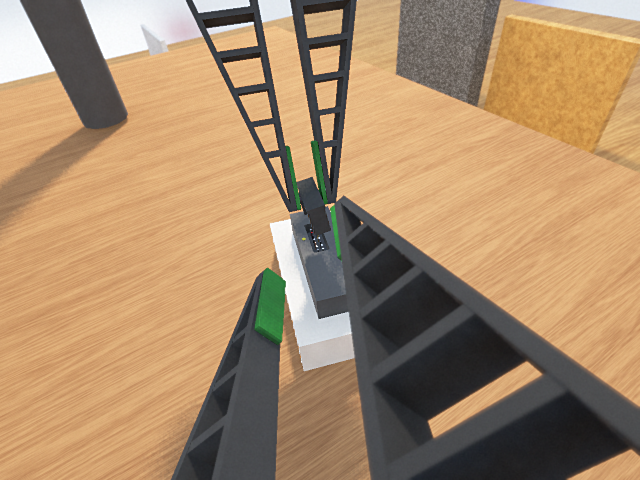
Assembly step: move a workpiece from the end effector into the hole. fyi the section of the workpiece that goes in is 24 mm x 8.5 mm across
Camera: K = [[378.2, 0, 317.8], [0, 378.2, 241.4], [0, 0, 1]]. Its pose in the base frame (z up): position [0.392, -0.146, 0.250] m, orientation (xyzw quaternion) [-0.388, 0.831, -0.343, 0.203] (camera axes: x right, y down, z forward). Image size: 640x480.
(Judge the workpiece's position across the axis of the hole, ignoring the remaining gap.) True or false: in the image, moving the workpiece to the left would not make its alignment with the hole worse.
True

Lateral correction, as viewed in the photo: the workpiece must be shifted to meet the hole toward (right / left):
Left

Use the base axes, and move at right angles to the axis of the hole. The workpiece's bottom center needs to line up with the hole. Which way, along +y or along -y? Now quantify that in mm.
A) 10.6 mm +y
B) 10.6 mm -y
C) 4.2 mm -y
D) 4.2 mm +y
C

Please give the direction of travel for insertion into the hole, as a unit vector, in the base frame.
[0.00, 0.00, -1.00]

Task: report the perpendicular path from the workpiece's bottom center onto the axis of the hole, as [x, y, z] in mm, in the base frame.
[9.0, -4.2, 0.0]

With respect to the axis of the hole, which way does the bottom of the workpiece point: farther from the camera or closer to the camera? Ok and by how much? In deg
0°

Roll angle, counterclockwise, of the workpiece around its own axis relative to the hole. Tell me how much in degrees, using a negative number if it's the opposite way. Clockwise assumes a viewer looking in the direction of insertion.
0

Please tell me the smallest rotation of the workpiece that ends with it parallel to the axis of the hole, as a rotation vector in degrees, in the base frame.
[8, -5, 0]

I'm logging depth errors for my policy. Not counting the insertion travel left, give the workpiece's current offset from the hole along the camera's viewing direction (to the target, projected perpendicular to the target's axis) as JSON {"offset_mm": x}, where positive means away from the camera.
{"offset_mm": -9.8}

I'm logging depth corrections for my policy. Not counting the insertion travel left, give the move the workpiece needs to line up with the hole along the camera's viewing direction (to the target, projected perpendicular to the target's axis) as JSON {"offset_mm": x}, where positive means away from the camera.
{"offset_mm": 9.8}

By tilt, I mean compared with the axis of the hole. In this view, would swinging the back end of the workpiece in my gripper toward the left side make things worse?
Yes

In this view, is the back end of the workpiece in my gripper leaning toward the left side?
Yes
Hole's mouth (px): (316, 236)
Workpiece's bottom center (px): (317, 219)
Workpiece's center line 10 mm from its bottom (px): (313, 204)
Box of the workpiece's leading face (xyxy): [305, 203, 331, 236]
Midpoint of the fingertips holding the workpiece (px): (311, 205)
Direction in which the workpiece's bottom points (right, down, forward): [0.23, 0.70, 0.68]
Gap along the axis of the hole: 20.8 mm
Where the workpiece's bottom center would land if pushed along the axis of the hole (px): (320, 248)
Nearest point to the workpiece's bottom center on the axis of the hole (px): (313, 207)
